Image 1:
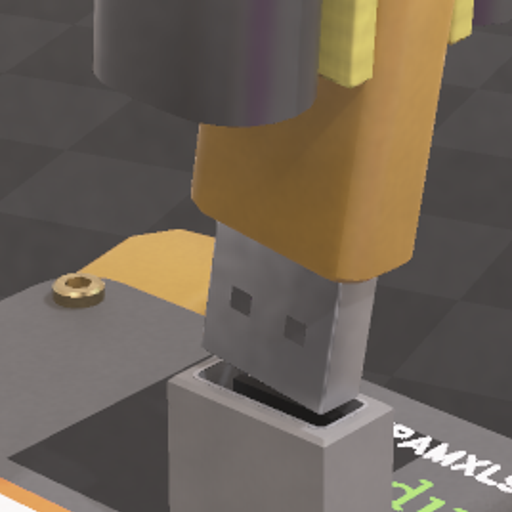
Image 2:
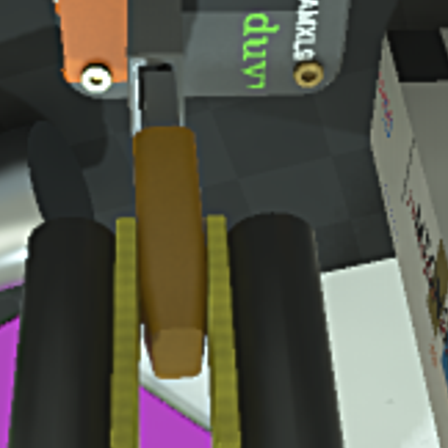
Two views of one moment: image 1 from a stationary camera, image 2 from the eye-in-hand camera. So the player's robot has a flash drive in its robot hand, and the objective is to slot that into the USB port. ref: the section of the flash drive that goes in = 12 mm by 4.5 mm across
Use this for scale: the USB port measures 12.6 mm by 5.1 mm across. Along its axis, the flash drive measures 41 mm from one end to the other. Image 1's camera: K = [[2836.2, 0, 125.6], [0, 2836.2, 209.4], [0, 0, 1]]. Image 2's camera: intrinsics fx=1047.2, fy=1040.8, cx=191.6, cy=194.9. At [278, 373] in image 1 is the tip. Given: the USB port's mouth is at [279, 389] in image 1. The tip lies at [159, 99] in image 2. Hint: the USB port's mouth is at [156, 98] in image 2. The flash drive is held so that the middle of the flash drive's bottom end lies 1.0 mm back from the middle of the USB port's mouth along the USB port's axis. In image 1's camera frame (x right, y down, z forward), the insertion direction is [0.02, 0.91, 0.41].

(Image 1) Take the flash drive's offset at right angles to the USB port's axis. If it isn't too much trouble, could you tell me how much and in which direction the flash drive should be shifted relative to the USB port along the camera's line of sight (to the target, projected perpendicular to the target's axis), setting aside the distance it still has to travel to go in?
1 mm toward the camera
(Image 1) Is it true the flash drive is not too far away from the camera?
No
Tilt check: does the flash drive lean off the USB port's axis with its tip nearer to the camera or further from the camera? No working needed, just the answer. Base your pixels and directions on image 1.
further
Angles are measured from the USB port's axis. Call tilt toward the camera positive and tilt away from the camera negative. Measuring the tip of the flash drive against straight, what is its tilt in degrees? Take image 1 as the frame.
-3.1°
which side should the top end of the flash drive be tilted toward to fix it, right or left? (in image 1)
left
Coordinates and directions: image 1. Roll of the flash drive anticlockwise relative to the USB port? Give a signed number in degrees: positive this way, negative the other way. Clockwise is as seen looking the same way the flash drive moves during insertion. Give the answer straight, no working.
0.0
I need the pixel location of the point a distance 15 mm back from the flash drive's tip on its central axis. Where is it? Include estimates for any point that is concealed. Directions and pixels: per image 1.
[304, 194]
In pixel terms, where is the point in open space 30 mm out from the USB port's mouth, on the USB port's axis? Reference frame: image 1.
[279, 7]
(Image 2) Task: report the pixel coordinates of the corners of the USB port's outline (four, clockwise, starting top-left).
[136, 64], [173, 63], [174, 131], [140, 131]
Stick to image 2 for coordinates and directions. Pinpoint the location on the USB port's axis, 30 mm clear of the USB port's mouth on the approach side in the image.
[157, 253]
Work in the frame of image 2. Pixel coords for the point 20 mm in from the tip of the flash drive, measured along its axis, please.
[167, 211]
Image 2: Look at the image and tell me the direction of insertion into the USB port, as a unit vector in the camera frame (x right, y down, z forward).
[-0.03, -0.70, 0.71]
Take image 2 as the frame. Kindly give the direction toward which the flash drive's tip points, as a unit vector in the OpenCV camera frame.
[-0.07, -0.79, 0.61]
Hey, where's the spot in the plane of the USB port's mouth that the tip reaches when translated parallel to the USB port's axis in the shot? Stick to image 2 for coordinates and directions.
[159, 95]
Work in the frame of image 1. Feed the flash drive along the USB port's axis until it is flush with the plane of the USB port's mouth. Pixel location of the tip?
[278, 384]
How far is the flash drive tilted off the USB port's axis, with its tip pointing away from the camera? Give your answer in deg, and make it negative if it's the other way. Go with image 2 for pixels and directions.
-7.3
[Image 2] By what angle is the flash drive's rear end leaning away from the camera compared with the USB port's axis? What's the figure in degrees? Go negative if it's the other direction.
7.3
